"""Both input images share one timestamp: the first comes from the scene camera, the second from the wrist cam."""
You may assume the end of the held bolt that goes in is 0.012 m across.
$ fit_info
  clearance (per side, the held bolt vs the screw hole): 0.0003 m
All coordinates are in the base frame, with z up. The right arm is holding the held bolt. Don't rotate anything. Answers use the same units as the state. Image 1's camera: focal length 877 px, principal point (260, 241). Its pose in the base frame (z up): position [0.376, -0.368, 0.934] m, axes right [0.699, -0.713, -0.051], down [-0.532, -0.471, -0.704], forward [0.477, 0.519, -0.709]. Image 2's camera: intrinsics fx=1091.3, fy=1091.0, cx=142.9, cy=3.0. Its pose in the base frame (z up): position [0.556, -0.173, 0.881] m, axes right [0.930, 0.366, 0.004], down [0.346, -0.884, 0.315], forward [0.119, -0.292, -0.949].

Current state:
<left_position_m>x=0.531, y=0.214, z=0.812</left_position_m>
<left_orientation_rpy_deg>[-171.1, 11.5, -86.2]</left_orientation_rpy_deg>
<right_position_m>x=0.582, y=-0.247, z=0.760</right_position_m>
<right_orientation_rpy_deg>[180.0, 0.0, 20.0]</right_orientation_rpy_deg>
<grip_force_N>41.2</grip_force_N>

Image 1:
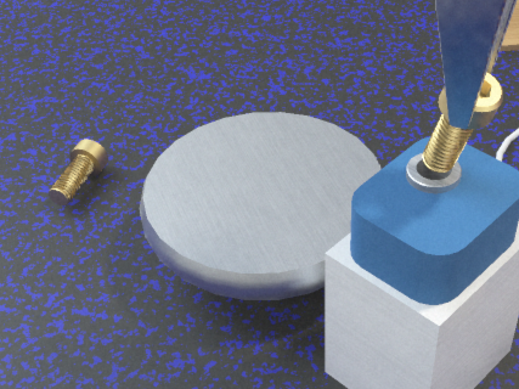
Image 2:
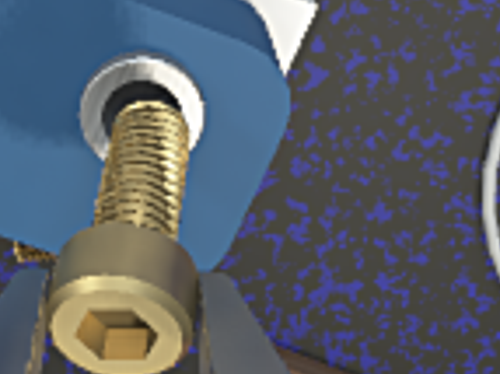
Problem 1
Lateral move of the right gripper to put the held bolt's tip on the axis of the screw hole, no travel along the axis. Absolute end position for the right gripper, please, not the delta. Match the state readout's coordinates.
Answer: x=0.580, y=-0.247, z=0.760
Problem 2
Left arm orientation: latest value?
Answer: [-171.1, 11.5, -86.2]
